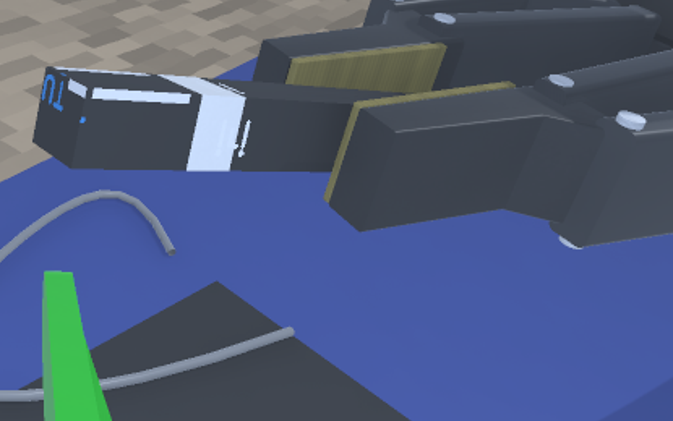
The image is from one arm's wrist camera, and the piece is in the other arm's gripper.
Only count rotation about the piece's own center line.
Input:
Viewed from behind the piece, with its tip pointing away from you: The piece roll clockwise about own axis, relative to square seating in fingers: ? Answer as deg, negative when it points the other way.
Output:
13

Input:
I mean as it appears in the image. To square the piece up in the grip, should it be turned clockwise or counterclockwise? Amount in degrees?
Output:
Clockwise, 13°

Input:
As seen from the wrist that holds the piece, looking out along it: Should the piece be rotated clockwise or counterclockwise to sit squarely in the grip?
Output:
Counterclockwise

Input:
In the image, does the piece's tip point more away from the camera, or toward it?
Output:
Toward
